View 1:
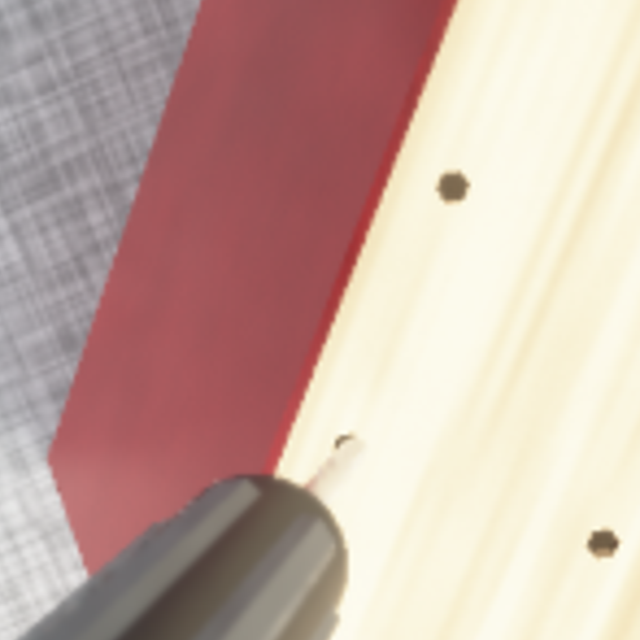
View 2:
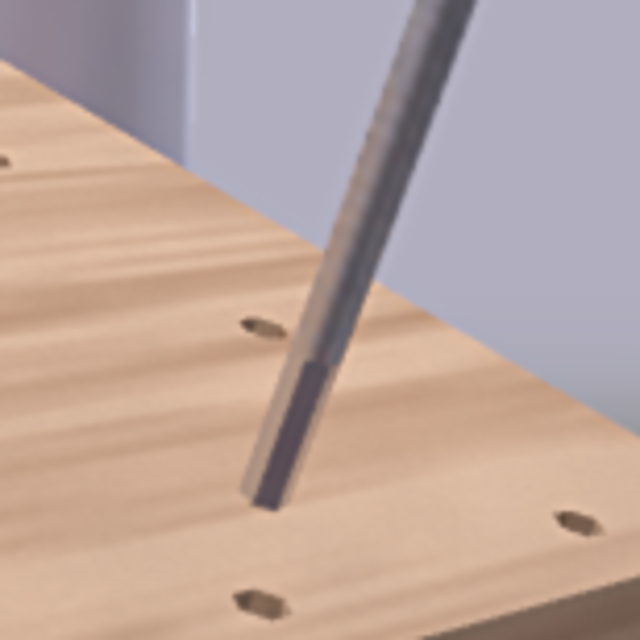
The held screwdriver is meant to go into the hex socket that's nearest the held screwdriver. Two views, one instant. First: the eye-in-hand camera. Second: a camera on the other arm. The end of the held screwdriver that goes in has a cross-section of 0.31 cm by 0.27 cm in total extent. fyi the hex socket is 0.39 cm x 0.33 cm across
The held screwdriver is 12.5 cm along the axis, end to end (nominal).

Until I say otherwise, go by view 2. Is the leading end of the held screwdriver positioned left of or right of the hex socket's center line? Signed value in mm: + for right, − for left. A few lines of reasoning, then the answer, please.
Tip at (262, 499), hex socket at (262, 604)
Gap along the axis ≈ 7.0 mm
Pushed straight in, it lands at (233, 605)
Its miss has a component of 27.3 px left
Scale that way ≈ 17.02 px/mm
Offset = 27.3 / 17.02 = 1.6 mm
Answer: -1.6

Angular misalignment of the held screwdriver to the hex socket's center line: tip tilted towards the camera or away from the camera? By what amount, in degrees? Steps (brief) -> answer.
If it were straight, the held screwdriver would be seen about 66° from end-on
It's seen about 62° from end-on
Its tail end leans 66 - 62 = 4° towards the camera, so its tip points away from the camera
Answer: away, 4 degrees

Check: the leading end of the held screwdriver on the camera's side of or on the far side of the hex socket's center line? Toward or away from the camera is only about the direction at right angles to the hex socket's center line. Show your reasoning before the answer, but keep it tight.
View 2: tip at (262, 499), hex socket at (262, 604)
View 1: tip at (355, 449), hex socket at (348, 448)
Let g be the gap along the axis, d the offset away from view 2's camera, and s the offset to the right in view 2
s ≈ -1.6 mm
In view 2 it looks 5.8 mm out along the axis: 0.9 g + 0.44 d = 5.8
In view 1 it looks -0.1 mm out along the axis: 0.23 g + 0.83 d + 0.51 s = -0.1
Solving: g = 7.0 mm, d = -1.1 mm
Answer: camera's side

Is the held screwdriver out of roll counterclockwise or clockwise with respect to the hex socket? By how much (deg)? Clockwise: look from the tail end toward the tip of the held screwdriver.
Unclear from this view: probably between 14 degrees clockwise and 23 degrees counterclockwise. I'd look again from closer, or from another side.

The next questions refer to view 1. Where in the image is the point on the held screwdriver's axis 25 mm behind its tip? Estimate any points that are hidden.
(317, 493)

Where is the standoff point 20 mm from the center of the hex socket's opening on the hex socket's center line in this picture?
(336, 490)

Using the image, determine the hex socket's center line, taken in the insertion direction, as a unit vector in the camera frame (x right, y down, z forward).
[0.22, -0.30, 0.93]

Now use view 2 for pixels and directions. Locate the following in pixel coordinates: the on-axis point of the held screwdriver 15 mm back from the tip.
(346, 272)

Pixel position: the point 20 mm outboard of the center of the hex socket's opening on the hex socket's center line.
(348, 295)

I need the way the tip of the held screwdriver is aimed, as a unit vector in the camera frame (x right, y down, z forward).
[-0.34, 0.79, 0.52]

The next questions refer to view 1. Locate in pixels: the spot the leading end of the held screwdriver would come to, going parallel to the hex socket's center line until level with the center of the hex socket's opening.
(358, 435)

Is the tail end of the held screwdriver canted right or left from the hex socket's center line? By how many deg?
left, 5 degrees

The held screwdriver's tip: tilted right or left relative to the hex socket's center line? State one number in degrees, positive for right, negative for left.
5
